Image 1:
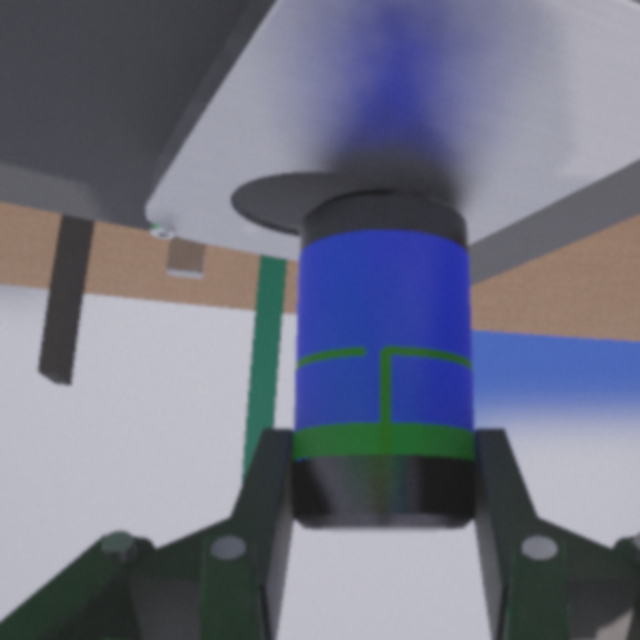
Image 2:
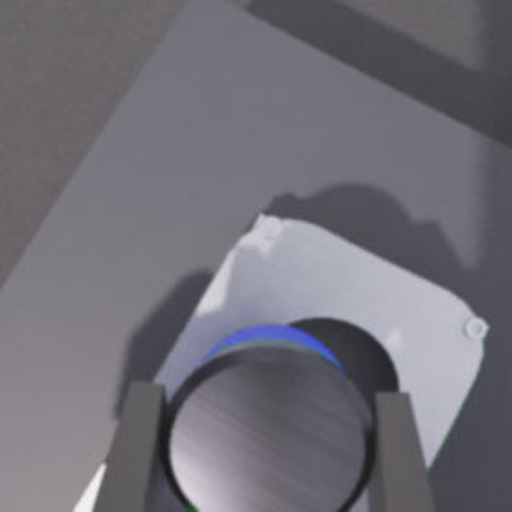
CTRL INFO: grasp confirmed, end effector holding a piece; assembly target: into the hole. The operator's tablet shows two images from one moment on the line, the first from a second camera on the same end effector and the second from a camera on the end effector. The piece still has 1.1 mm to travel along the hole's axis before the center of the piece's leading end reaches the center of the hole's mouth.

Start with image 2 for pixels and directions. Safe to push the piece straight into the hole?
No. Tilt the piece's back end 3 degrees to the right and 3 degrees toward the top of the picture, pivoting on its leading end. Shift the piece 11 mm to the right. Then guide it straight in.
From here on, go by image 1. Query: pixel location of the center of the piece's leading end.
x=384, y=219
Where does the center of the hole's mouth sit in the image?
x=325, y=209
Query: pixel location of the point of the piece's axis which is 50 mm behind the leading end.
x=384, y=499
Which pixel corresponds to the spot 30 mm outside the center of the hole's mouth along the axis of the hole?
x=313, y=373
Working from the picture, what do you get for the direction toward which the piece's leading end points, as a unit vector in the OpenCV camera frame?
[0.00, -0.93, 0.37]
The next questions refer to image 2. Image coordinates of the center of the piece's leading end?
x=270, y=390
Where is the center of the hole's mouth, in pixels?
x=320, y=394
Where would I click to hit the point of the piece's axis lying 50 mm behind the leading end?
x=268, y=442
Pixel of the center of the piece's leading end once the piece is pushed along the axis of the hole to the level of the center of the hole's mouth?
x=269, y=389
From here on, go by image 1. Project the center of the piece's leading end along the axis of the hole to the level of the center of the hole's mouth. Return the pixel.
x=384, y=214
